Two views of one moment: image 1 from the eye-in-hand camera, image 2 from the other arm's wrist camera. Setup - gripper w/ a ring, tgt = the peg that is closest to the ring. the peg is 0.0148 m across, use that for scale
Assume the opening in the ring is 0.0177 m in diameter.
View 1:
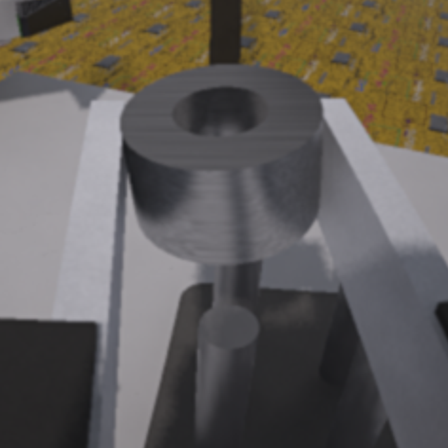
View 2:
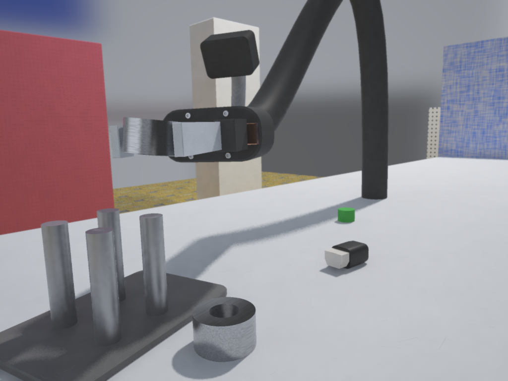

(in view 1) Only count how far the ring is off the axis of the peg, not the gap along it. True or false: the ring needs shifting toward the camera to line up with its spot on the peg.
False

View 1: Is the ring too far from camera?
No

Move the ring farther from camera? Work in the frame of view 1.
Yes

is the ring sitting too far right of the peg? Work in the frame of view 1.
no

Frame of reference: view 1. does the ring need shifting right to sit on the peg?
yes

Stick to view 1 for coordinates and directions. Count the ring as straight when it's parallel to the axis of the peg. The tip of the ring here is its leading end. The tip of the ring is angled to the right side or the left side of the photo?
It is angled to the right side.

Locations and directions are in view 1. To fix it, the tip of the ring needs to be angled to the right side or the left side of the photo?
It needs to be angled to the left side.

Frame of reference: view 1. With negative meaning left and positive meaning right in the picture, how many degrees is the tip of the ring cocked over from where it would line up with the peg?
5°

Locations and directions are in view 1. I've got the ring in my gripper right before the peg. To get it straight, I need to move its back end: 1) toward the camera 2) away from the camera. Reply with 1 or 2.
2
